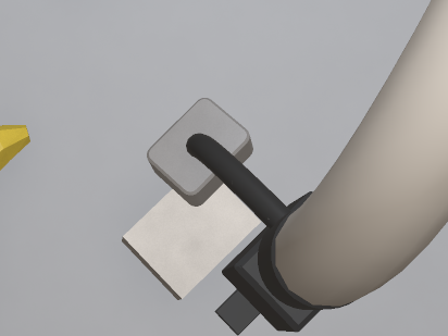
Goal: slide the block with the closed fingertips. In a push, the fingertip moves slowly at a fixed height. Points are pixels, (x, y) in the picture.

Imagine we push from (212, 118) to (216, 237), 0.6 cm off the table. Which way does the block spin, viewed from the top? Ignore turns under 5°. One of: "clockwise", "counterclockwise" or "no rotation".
clockwise
